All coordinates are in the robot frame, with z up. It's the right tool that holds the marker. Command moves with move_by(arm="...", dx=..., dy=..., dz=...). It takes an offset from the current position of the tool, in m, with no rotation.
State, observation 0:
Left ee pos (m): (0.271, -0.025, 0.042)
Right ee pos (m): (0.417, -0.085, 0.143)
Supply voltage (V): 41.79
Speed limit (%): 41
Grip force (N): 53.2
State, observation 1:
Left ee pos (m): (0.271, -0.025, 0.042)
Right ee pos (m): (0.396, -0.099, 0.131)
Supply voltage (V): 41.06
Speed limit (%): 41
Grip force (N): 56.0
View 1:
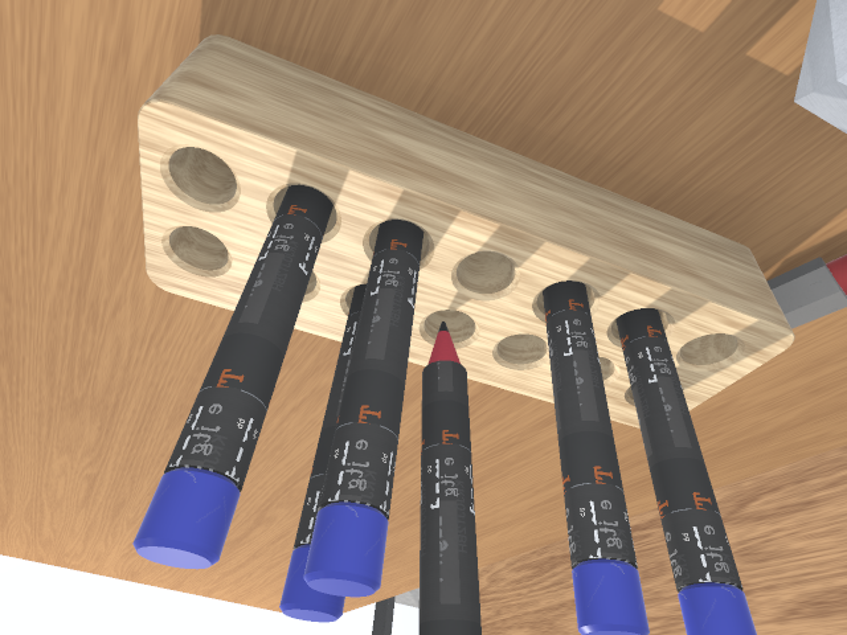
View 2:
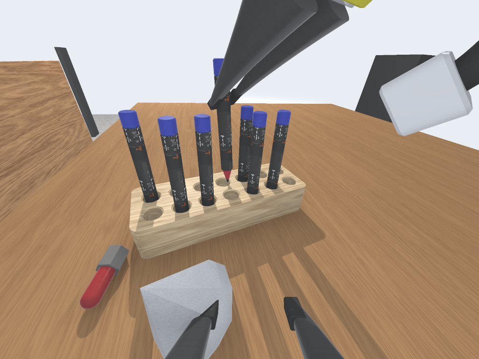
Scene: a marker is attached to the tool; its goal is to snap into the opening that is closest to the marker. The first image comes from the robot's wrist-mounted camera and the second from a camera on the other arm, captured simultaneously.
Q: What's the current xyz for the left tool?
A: (0.271, -0.025, 0.042)
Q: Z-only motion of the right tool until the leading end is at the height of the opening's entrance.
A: move_by(arm="right", dx=0.000, dy=0.000, dz=-0.002)
